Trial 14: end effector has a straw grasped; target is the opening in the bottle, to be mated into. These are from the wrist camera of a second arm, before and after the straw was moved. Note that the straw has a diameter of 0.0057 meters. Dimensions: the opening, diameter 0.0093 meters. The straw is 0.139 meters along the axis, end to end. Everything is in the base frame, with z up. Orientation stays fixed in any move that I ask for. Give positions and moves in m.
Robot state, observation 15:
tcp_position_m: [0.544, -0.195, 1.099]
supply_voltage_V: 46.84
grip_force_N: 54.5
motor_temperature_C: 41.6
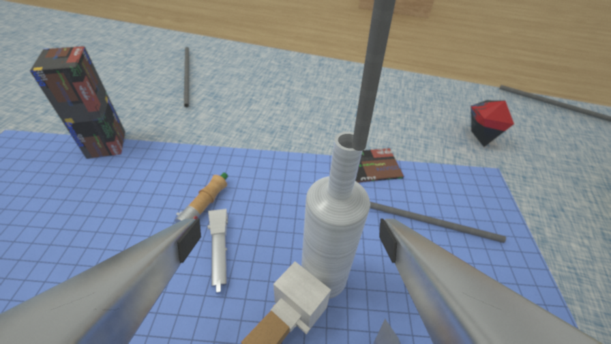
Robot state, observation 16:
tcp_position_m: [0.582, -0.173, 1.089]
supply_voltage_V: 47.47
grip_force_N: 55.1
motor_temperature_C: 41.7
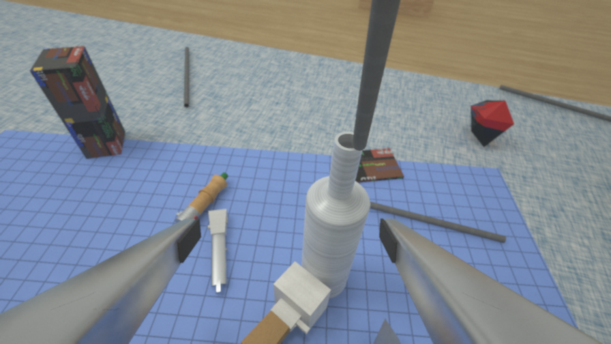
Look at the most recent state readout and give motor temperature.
41.7 C

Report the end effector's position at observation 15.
[0.544, -0.195, 1.099]
